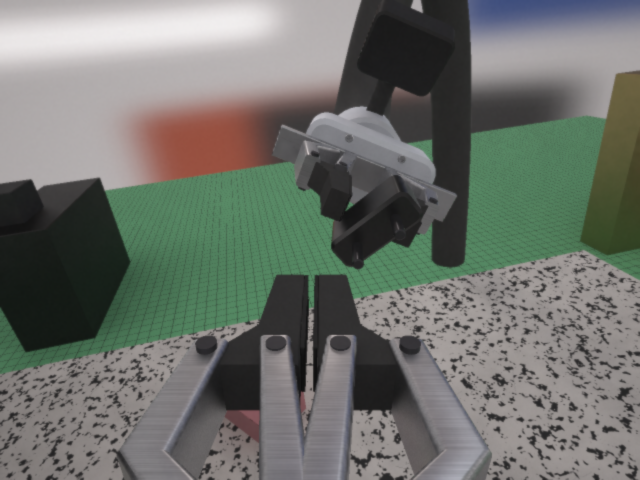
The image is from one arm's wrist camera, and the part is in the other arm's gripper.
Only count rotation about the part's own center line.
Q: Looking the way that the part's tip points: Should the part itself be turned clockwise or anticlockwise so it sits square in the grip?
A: clockwise

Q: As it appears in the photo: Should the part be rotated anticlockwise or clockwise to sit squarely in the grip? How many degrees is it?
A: 28 degrees anticlockwise

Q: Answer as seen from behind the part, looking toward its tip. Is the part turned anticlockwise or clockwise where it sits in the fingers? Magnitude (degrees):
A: 28 degrees anticlockwise
